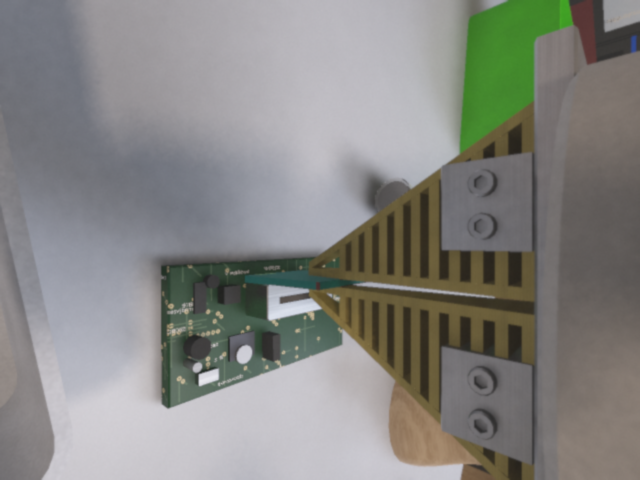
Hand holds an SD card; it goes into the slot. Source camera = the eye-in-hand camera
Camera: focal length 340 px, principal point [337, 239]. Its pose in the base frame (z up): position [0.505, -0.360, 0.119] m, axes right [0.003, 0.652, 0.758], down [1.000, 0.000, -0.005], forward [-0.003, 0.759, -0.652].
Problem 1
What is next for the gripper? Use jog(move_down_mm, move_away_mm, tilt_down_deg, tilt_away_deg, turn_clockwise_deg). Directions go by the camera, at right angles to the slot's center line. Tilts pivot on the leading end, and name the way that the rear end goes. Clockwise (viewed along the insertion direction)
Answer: jog(6.1, 22.5, 1, 0, 0)
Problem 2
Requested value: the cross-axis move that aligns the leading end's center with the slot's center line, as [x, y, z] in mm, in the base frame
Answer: [10.5, 20.8, 0.0]
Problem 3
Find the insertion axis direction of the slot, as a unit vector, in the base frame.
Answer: [0.00, 0.00, -1.00]
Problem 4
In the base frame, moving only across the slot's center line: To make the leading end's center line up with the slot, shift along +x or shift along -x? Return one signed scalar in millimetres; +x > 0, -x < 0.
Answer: +10.5
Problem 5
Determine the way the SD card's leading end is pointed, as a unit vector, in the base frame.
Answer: [0.01, 0.00, -1.00]
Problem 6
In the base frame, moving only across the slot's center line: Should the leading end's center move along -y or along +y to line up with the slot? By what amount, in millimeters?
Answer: +y, 20.8 mm
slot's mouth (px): [303, 296]
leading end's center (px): [275, 275]
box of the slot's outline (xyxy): [279, 289, 324, 304]
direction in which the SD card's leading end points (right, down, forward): [-0.76, 0.02, 0.65]
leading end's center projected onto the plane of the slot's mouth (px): [260, 274]
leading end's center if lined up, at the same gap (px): [318, 298]
